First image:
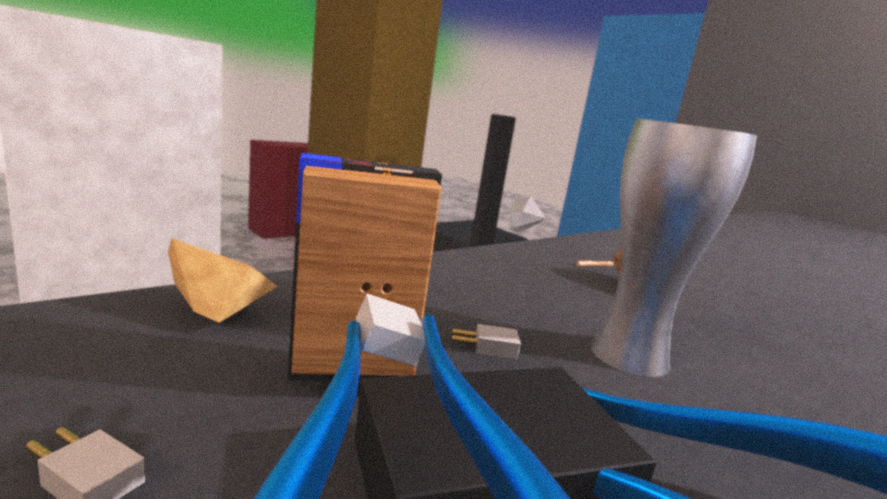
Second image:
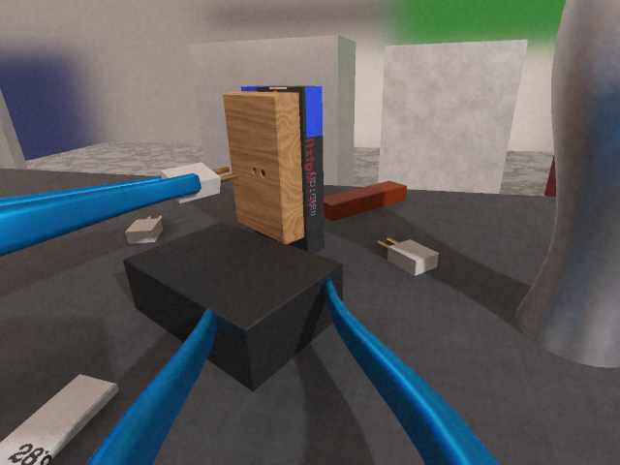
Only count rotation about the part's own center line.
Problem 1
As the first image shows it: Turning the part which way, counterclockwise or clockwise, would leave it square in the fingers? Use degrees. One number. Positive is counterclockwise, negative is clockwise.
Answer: 27
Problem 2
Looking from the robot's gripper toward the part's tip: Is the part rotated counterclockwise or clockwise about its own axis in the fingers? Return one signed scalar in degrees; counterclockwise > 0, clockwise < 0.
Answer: -27
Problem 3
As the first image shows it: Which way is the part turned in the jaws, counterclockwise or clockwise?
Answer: Clockwise
